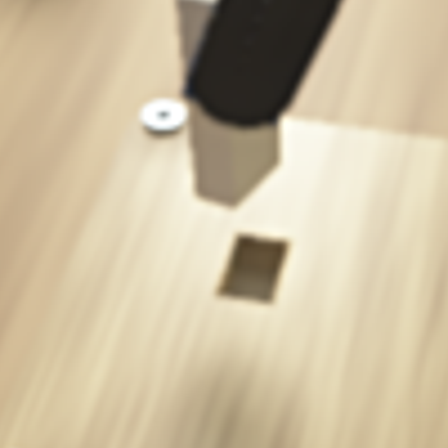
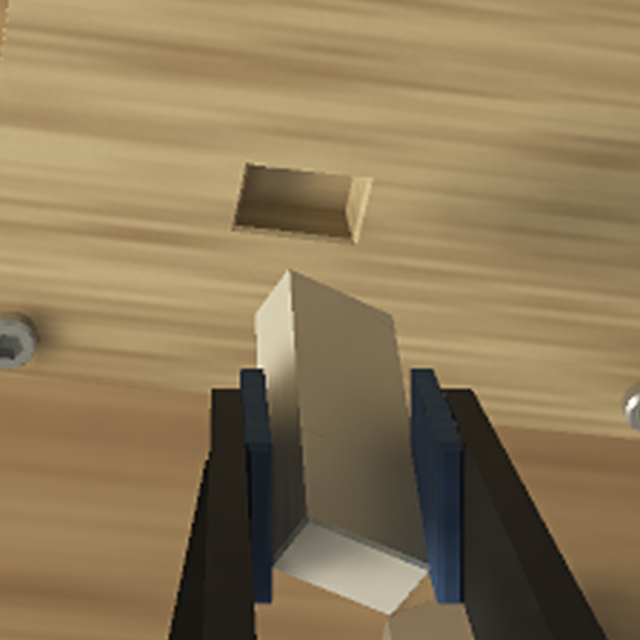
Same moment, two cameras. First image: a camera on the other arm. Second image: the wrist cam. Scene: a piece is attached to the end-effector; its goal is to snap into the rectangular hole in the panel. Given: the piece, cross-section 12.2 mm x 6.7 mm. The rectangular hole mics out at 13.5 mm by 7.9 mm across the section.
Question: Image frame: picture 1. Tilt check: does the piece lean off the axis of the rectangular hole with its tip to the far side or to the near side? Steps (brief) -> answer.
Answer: If it were straight, the piece would be seen about 51° from end-on
It's seen about 56° from end-on
Its back end leans 56 - 51 = 5° to the far side, so its tip points to the near side
So: near side
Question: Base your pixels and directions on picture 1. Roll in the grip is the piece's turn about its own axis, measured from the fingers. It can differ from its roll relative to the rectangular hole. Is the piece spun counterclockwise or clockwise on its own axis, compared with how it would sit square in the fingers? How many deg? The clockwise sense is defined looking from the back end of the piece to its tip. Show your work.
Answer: Across its tip, its midline runs from [218, 177] to [260, 188]
Square in the fingers, that would run from [214, 184] to [263, 181]
So it's rolled about 29° clockwise
So: 29° clockwise
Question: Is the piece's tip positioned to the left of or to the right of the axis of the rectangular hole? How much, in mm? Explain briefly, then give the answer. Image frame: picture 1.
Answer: Tip at [239, 182], rectangular hole at [254, 267]
Gap along the axis ≈ 15.4 mm
Pushed straight in, it lands at [236, 268]
Its miss has a component of 18.1 px left
Scale that way ≈ 6.95 px/mm
Offset = 18.1 / 6.95 = 2.6 mm
So: 2.6 mm left
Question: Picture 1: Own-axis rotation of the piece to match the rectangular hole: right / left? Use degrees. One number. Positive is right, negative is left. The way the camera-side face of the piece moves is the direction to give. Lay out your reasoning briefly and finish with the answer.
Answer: Across its tip, its midline runs from [218, 177] to [260, 188]
Matched to the rectangular hole, that would run from [215, 181] to [263, 184]
So it's rolled about 19° left
So: 19
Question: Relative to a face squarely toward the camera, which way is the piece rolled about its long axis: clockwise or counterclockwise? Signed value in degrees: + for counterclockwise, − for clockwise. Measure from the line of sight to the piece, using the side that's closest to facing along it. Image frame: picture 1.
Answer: -34
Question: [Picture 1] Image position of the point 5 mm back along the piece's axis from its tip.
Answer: [236, 151]
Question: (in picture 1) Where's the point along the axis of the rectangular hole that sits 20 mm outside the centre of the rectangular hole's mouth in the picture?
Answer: [259, 154]
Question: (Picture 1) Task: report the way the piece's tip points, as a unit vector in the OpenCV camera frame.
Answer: [0.13, 0.69, 0.72]
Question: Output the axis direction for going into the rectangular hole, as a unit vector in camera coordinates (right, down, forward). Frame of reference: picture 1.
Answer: [0.05, 0.63, 0.77]
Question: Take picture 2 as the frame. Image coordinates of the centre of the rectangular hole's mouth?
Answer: [302, 204]
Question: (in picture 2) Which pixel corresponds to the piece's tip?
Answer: [323, 312]
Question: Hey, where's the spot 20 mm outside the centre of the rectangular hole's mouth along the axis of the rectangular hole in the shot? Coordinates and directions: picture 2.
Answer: [328, 319]
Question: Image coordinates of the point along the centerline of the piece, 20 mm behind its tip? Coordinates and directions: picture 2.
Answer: [340, 471]
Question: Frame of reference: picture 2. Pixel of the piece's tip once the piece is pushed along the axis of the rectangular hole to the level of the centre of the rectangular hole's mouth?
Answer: [303, 224]
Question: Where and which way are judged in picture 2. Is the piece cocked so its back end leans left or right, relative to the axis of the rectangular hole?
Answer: left
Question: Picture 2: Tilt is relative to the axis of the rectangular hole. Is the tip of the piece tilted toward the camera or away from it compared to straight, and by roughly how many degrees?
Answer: Toward the camera, 4°
